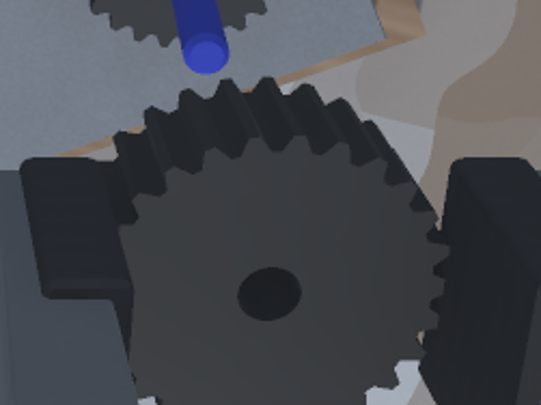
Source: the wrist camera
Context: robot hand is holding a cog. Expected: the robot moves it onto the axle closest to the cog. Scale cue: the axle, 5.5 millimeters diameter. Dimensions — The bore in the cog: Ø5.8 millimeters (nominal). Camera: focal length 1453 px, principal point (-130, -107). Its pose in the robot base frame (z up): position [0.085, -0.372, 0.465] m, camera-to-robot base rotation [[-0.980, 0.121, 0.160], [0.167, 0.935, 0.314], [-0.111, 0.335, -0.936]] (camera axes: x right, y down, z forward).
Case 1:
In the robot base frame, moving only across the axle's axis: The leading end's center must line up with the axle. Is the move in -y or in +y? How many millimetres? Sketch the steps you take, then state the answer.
Move right ≈ 0.6 mm, along [-0.99, -0.11, 0.00]
Move away from the camera ≈ -2.2 mm, along [-0.11, 0.99, 0.00]
y: 0.6 × -0.11 + -2.2 × 0.99 = -2.2 mm
Answer: -y, 2.2 mm
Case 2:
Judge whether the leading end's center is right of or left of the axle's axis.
left
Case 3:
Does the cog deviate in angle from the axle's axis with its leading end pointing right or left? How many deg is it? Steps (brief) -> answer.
Leading end at (240, 226)
10 mm back along its center line: (266, 287)
If it were straight, that would be at (254, 286)
The difference has a component of 11.6 px right
At about 11.2 px/mm, that's 11.6 / 11.2 = 1.0 mm
Its back end leans asin(1.0 / 10) = 6° that way, so its leading end points left
Answer: left, 6 degrees
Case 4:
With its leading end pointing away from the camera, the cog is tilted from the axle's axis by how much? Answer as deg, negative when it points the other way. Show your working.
If it were straight, the cog would be seen about 33° from end-on
It's seen about 36° from end-on
Its back end leans 36 - 33 = 3° away from the camera, so its leading end points toward the camera
Answer: -3
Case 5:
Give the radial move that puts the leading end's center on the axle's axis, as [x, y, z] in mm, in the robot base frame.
[-0.4, -2.2, 0.0]
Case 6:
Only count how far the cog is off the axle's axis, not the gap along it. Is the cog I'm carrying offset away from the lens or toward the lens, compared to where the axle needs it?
It's offset away from the lens.
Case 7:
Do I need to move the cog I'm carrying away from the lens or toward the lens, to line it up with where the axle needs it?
I need to move it toward the lens.
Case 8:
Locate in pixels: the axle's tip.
(206, 56)
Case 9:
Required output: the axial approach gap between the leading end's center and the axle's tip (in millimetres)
33.0 mm
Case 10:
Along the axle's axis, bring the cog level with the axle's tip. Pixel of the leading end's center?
(205, 73)
